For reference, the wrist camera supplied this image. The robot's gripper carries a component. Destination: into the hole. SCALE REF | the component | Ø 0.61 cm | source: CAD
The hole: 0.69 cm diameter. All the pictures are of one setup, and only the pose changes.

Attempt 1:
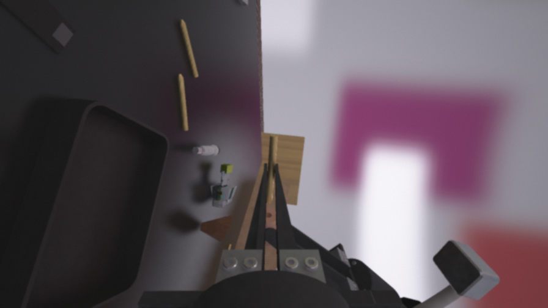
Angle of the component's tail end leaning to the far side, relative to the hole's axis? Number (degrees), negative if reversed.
0

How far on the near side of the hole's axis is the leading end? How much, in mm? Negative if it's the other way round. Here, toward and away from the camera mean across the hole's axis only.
-1.4
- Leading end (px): (268, 202)
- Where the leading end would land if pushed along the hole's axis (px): (267, 214)

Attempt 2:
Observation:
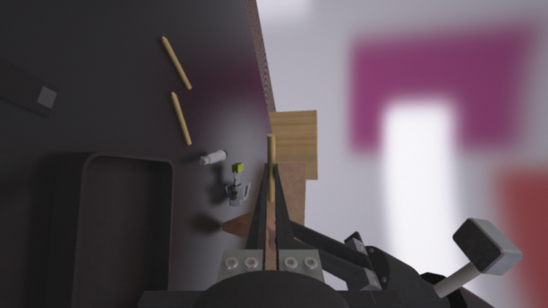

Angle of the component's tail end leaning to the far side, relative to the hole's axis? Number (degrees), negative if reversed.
6

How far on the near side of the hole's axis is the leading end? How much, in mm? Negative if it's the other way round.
-1.9
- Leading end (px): (271, 202)
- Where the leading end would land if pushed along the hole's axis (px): (273, 221)

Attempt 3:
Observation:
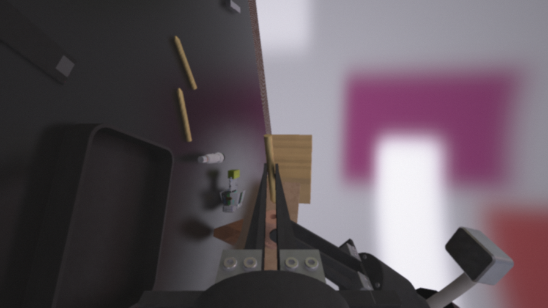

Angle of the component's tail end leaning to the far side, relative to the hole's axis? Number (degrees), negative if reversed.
0

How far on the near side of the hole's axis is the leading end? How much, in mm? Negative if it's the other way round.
3.0
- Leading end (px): (274, 202)
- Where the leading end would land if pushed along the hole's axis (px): (274, 218)

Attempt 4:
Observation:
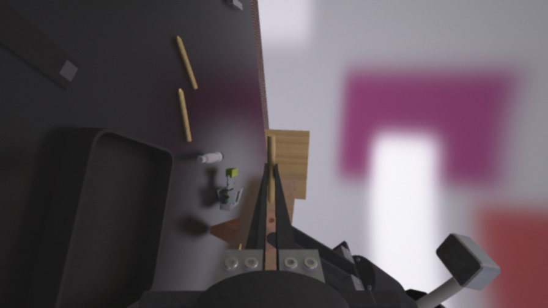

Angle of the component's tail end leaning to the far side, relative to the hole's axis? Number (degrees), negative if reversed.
2

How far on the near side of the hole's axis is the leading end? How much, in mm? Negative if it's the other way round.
4.9
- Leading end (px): (271, 202)
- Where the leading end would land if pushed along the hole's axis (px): (270, 223)

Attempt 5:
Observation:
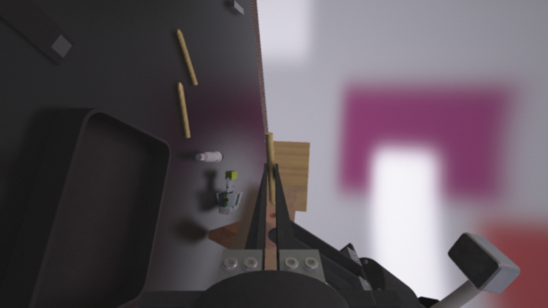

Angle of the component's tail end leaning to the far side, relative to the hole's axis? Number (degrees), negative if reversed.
3

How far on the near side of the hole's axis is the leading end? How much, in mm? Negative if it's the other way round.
-0.4
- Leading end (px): (273, 204)
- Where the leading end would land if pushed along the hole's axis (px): (272, 215)

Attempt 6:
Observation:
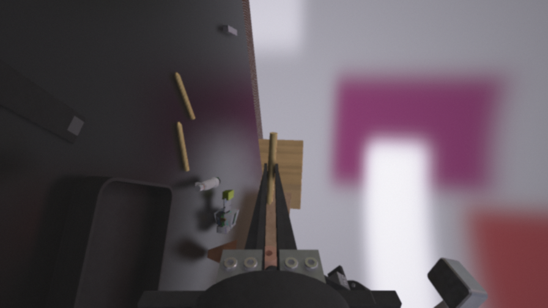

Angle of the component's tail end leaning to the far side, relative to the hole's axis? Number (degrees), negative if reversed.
6

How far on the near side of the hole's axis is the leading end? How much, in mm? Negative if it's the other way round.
1.4
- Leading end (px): (268, 204)
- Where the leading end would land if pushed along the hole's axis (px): (268, 254)

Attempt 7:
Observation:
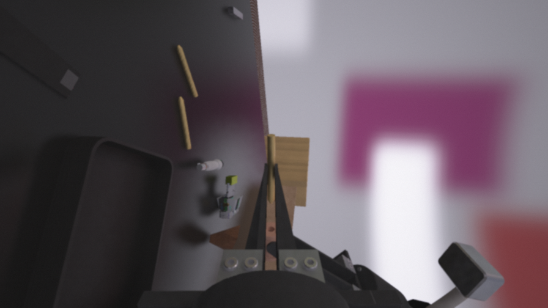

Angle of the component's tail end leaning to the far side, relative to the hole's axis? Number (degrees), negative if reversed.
0

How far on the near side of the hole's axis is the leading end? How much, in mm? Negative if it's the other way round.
0.0
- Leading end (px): (271, 202)
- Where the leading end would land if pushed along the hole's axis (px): (270, 229)

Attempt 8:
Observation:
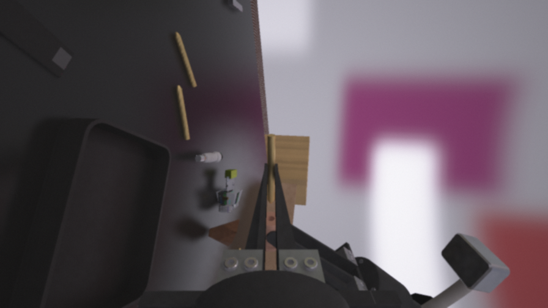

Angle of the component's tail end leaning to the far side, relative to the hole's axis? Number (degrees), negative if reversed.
0

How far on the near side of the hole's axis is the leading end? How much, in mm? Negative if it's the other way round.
-0.1
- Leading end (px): (270, 202)
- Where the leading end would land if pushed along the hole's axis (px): (270, 218)
